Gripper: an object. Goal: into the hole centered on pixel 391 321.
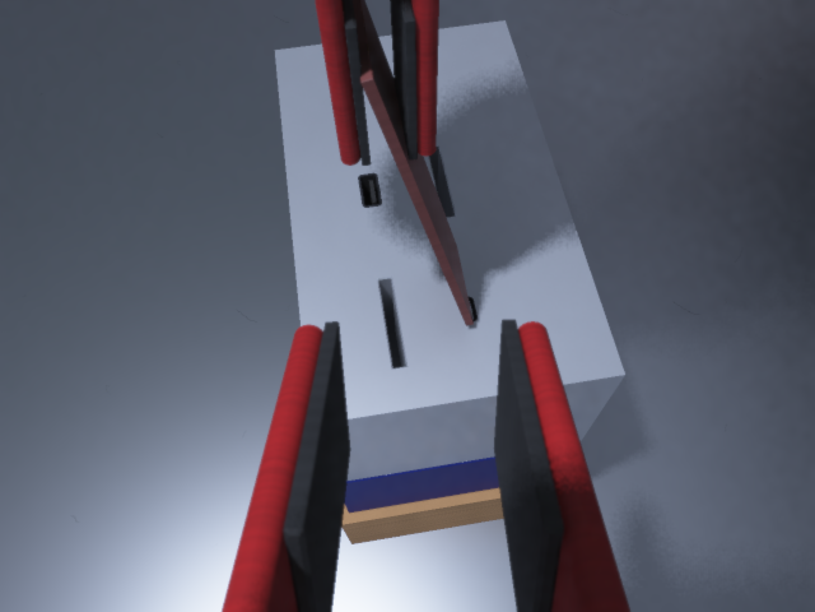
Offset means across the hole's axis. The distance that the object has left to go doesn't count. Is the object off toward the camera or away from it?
away

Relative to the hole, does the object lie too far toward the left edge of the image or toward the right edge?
It lies too far toward the right edge.

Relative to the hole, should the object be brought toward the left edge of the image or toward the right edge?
It should be brought toward the left edge.

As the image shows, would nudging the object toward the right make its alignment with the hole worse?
Yes

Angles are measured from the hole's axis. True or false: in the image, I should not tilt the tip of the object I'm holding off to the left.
False
